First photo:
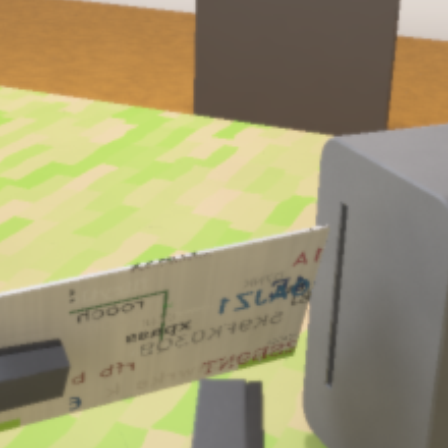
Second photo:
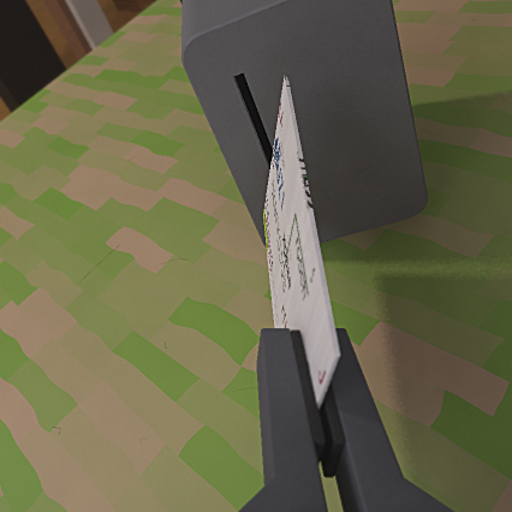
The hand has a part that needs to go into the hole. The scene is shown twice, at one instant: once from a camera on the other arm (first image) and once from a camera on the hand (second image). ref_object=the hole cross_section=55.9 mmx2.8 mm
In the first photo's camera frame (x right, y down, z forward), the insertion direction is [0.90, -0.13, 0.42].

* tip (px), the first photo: [310, 294]
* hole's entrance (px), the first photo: [335, 299]
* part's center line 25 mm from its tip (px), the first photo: [223, 315]
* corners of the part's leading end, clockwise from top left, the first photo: [328, 227], [329, 230], [295, 352], [293, 350]
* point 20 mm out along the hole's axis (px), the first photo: [271, 312]
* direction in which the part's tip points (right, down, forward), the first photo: [0.92, -0.18, 0.34]
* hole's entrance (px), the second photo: [267, 148]
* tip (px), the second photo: [274, 152]
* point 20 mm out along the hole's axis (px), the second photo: [274, 186]
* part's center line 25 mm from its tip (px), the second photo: [281, 210]
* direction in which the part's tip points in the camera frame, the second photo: [0.03, -0.72, 0.70]
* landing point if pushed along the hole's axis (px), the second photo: [270, 135]
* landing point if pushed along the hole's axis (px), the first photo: [341, 288]

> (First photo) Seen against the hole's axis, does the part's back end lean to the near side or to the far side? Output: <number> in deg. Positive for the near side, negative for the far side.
-5

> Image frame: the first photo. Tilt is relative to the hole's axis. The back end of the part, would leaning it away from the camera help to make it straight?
No

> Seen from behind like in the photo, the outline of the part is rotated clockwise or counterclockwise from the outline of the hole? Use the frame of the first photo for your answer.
clockwise

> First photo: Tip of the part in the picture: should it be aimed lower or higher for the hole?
lower

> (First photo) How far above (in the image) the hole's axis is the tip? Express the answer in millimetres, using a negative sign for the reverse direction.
3

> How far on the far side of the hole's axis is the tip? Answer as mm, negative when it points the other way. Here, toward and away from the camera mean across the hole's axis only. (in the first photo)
-4

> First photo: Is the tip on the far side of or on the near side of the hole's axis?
near side

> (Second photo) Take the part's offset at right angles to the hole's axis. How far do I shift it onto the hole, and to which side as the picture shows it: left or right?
2 mm to the left

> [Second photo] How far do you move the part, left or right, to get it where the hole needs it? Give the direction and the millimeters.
2 mm left
